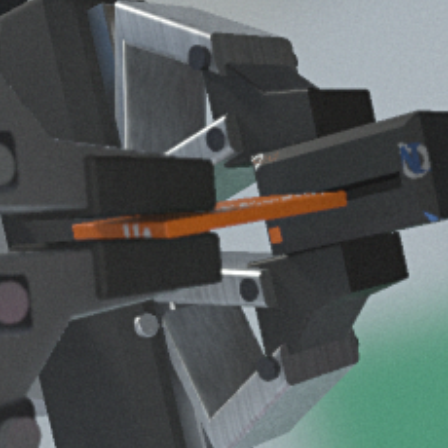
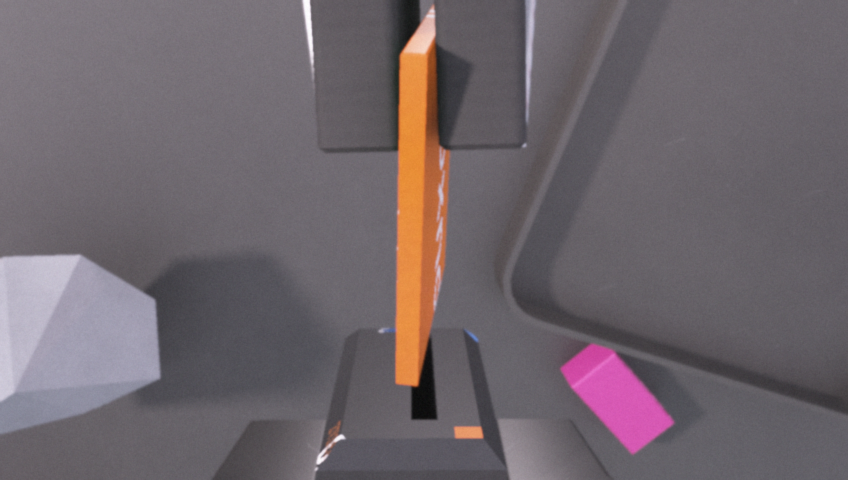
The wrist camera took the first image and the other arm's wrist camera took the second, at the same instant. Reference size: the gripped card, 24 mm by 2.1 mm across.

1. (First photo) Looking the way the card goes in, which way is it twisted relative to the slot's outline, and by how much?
Clockwise, 8°
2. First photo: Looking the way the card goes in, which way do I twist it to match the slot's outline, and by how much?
Counterclockwise, 8°
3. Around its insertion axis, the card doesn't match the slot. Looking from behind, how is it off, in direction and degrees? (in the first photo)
Clockwise by 8°
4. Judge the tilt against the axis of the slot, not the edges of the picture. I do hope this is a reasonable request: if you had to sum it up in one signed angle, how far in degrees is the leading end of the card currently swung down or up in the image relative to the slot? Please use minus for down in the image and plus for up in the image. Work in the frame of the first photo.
+3°
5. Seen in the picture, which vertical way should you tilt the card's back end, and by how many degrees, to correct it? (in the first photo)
Up, 3°
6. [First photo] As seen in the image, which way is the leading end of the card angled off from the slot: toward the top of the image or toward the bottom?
top
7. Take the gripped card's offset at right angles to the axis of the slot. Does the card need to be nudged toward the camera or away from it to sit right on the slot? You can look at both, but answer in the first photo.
Toward it
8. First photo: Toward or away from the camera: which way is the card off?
Away from the camera
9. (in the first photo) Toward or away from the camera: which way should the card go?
Toward the camera
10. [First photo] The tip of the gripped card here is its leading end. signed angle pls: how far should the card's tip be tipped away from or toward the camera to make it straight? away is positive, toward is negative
+13°
